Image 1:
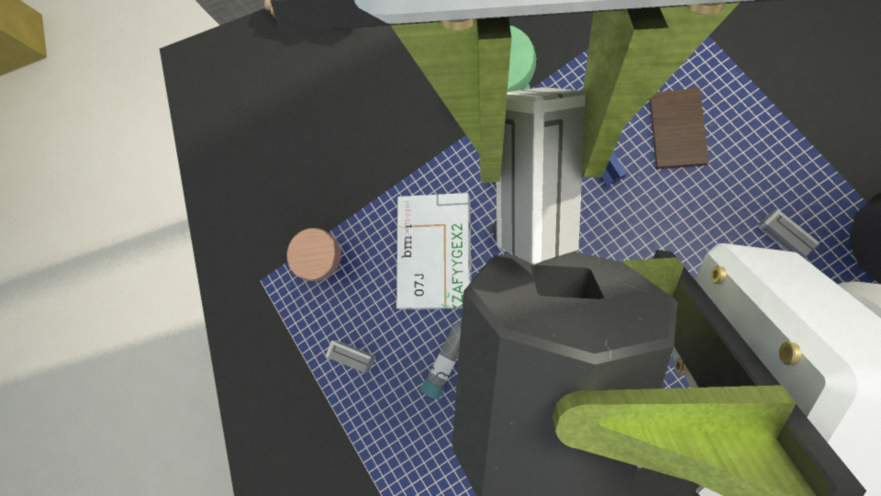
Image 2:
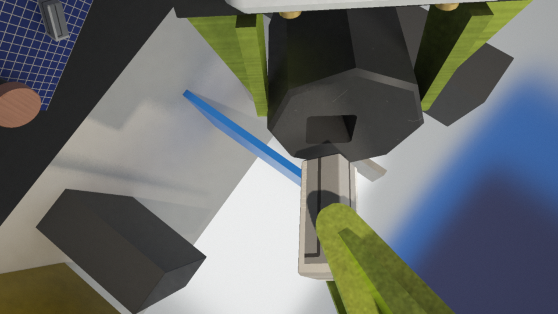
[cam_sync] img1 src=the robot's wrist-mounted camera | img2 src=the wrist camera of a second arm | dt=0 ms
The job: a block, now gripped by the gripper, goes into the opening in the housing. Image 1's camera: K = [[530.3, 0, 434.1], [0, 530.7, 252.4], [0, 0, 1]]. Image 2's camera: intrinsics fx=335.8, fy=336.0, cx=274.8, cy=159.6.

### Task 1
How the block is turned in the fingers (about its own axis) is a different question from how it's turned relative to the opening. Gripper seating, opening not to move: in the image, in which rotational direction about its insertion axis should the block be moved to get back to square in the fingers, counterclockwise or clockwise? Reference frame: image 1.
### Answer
Clockwise
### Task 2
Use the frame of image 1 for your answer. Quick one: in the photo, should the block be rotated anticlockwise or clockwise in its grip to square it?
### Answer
It should be rotated clockwise in its grip.
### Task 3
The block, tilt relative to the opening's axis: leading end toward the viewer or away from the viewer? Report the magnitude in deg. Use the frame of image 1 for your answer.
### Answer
Toward, 3°
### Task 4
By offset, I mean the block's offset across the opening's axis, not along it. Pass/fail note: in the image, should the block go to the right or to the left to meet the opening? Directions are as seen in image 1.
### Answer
To the right
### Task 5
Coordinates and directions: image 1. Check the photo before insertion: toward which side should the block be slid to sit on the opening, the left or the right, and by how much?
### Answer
The right, 8 mm
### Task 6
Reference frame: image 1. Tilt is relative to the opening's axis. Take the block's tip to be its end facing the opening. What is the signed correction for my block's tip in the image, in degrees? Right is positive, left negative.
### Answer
-7°
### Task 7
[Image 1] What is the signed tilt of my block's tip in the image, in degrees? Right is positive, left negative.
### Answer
7°
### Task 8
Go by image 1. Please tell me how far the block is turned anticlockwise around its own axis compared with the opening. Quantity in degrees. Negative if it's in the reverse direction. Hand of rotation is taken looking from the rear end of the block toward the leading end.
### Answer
32
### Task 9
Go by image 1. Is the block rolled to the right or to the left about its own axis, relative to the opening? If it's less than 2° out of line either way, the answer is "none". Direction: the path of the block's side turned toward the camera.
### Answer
Right
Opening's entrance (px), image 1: (565, 281)
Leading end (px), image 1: (536, 250)
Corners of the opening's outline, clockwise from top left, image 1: (529, 264), (590, 267), (605, 299), (538, 296)
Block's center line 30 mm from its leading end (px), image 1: (538, 123)
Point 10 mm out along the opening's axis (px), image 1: (571, 244)
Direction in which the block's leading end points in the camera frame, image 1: [0.06, 0.92, 0.38]
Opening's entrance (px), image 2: (330, 130)
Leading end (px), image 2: (329, 163)
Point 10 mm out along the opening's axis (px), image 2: (332, 156)
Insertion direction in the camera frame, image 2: [0.00, -0.86, 0.51]
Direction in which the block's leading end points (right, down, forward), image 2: [0.06, -0.91, 0.41]
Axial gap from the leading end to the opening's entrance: 8 mm
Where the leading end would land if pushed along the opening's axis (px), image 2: (327, 143)
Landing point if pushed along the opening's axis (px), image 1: (532, 279)
